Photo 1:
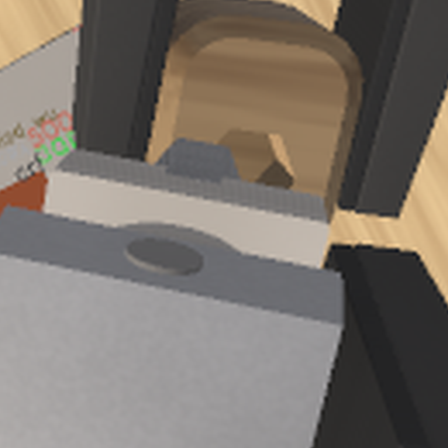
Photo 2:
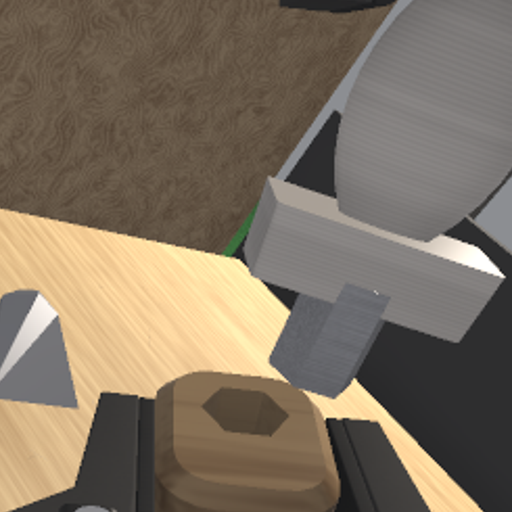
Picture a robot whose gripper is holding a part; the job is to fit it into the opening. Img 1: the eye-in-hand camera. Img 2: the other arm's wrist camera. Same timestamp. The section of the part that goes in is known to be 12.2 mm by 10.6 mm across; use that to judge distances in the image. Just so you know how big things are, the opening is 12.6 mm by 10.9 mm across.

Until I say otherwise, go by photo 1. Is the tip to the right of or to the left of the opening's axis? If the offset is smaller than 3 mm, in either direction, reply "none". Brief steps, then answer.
Tip at (195, 181), opening at (246, 174)
Gap along the axis ≈ 6.9 mm
Pushed straight in, it lands at (187, 168)
Its miss has a component of 58.8 px to the left
Scale that way ≈ 8.04 px/mm
Offset = 58.8 / 8.04 = 7.3 mm
Answer: left
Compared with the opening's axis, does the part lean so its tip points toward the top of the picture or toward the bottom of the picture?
up
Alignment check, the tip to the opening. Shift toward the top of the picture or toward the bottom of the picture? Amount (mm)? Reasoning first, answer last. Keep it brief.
Tip at (195, 181), opening at (246, 174)
Gap along the axis ≈ 6.9 mm
Pushed straight in, it lands at (187, 168)
Its miss has a component of 5.4 px toward the top of the picture
Scale that way ≈ 7.75 px/mm
Offset = 5.4 / 7.75 = 0.7 mm
Answer: down, 0.7 mm
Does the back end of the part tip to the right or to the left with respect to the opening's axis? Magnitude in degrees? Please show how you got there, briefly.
Tip at (195, 181)
50 mm back along its center line: (148, 347)
If it were straight, that would be at (276, 326)
The difference has a component of 123.5 px to the left
At about 11.35 px/mm, that's 123.5 / 11.35 = 10.9 mm
Its back end leans asin(10.9 / 50) = 13° that way, so its tip points to the right
Answer: left, 13 degrees
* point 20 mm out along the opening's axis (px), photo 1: (277, 218)
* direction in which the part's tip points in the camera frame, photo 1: [0.27, -0.36, 0.89]
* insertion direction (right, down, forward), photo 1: [0.06, -0.32, 0.95]
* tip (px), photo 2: (308, 375)
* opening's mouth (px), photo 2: (245, 410)
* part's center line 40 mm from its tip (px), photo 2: (459, 78)
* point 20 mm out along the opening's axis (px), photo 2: (275, 283)
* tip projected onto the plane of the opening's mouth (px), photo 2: (296, 415)
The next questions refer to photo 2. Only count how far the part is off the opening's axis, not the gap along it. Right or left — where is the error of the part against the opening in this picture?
Right
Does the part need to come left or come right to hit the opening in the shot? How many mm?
Left, 7.1 mm
